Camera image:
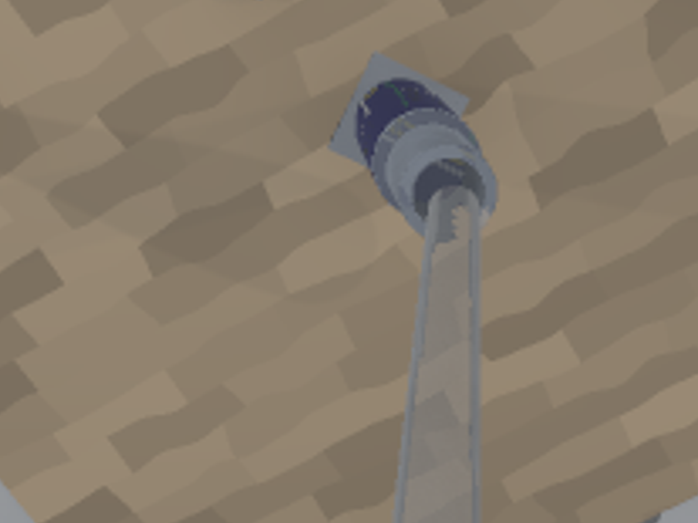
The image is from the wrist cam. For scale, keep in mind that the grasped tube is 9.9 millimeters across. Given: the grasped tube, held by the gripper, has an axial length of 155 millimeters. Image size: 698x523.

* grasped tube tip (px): [454, 210]
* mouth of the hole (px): [448, 194]
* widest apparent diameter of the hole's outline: 74 px
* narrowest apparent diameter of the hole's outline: 71 px
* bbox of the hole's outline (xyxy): [412, 157, 485, 230]
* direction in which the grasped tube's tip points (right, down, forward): [0.05, -0.44, 0.90]
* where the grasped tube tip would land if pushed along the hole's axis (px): [434, 181]
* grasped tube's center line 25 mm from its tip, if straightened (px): [474, 240]

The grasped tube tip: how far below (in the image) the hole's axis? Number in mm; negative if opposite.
-3.0

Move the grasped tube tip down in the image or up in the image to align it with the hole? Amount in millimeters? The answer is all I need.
3.0 mm down

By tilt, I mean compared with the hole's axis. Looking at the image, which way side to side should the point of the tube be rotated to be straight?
Left

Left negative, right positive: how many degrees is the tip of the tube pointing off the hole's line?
9.1°

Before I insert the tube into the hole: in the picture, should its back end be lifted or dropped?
Lifted

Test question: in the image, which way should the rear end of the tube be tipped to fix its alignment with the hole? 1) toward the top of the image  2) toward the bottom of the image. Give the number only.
1
